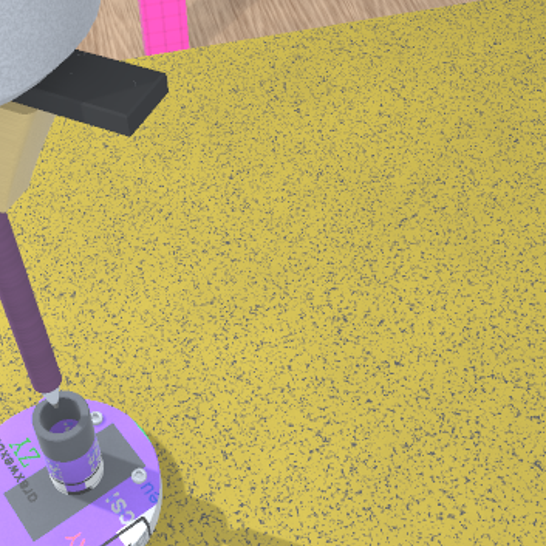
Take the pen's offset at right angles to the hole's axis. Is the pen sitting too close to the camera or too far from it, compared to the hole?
Too far
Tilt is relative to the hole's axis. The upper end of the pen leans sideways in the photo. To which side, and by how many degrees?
Left, 2°
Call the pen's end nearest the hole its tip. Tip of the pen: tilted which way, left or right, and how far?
2° to the right
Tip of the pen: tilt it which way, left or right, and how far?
2° to the left
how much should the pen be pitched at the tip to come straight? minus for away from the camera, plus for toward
-5°
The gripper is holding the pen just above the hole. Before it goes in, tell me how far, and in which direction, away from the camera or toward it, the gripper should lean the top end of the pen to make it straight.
5 degrees, toward the camera
